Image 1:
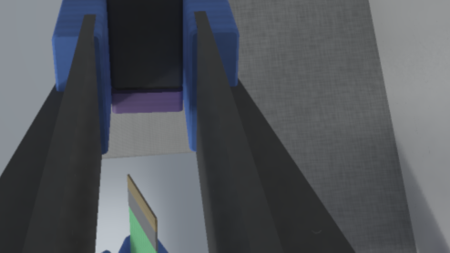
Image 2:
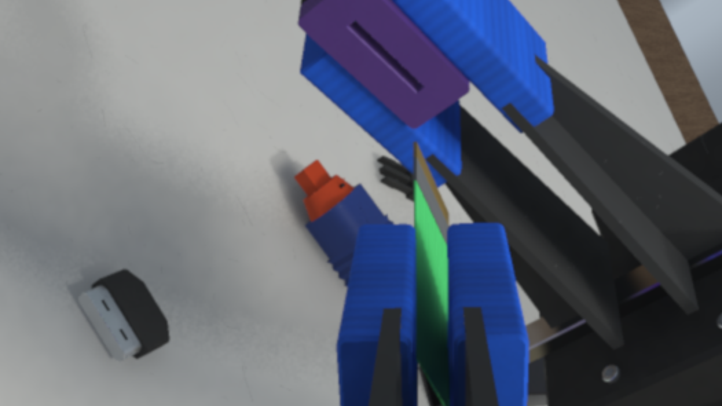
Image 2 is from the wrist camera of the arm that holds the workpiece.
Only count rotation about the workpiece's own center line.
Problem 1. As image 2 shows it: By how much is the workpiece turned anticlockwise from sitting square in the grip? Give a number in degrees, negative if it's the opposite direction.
18

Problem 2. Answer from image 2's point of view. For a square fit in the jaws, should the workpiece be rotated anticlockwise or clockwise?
Clockwise

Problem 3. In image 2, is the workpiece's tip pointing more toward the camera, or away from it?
Away

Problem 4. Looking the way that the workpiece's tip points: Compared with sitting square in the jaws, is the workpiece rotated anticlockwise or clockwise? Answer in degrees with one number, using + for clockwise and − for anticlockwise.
-18

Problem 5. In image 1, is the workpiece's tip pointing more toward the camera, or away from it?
Toward
